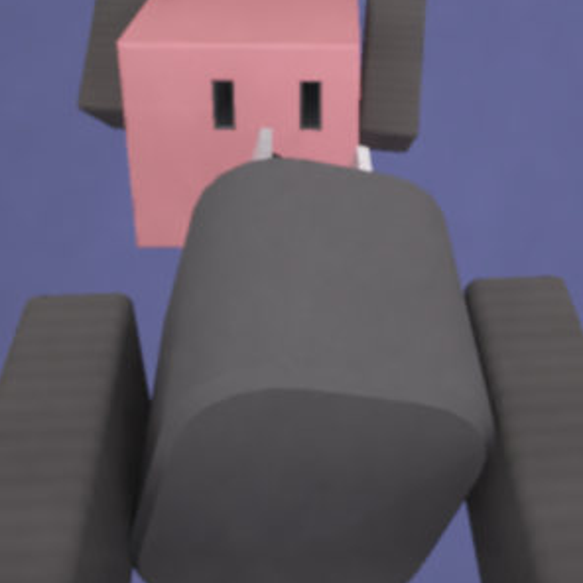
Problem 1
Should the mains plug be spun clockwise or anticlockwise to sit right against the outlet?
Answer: anticlockwise

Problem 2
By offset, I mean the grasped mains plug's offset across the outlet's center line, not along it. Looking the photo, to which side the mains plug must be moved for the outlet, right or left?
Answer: Left

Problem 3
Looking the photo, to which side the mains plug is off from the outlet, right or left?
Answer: Right

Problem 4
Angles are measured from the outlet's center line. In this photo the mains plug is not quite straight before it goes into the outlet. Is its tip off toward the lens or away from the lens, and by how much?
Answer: Toward the lens, 10°

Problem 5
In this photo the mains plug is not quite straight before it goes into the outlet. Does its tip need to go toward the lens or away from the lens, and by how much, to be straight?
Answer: Away from the lens, 10°

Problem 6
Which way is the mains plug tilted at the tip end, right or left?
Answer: Left

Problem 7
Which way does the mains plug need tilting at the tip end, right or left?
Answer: Right
